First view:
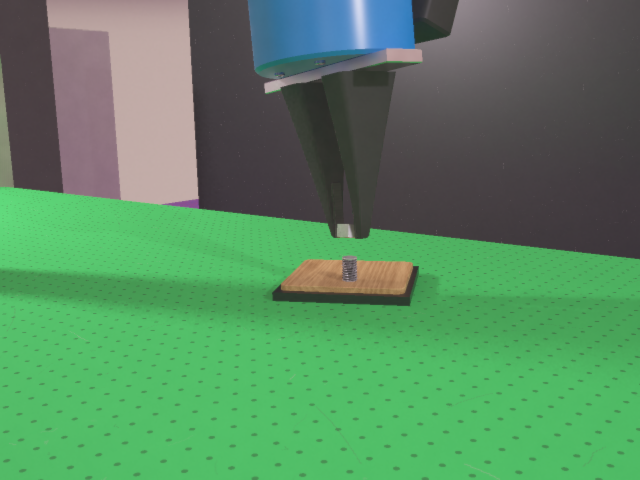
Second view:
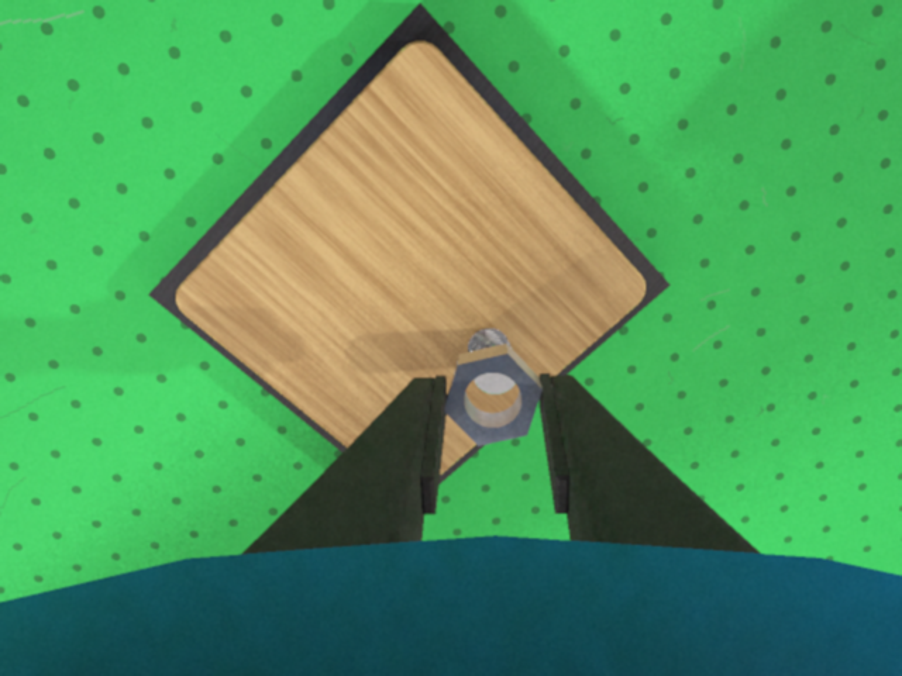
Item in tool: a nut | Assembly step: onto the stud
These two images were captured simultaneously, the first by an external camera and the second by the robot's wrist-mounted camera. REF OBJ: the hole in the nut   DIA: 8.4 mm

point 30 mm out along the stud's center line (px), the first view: [348, 198]
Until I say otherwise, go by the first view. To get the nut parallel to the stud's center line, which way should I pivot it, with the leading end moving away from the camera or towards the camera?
away
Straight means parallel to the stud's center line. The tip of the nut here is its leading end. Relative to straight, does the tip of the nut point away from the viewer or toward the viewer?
toward
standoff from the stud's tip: 9.4 mm
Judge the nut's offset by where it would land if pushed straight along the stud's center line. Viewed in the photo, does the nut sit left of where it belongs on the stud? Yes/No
No
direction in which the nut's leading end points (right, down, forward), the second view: [0.05, -0.21, 0.98]
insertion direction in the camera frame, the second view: [-0.06, -0.37, 0.93]
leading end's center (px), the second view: [492, 387]
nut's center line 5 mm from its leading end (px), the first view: [350, 228]
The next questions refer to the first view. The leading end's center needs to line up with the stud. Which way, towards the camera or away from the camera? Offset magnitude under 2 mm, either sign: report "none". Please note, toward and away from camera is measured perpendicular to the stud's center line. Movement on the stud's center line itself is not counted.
towards
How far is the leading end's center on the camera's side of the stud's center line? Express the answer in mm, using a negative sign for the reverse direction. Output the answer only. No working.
-2.8
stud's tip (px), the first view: [349, 257]
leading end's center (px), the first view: [350, 237]
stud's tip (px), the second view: [496, 374]
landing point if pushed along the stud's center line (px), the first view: [350, 255]
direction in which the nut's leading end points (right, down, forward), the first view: [-0.05, 1.00, 0.00]
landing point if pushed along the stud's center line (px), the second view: [485, 363]
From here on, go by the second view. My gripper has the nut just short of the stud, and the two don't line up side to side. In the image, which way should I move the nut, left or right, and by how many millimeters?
Right, 1.2 mm
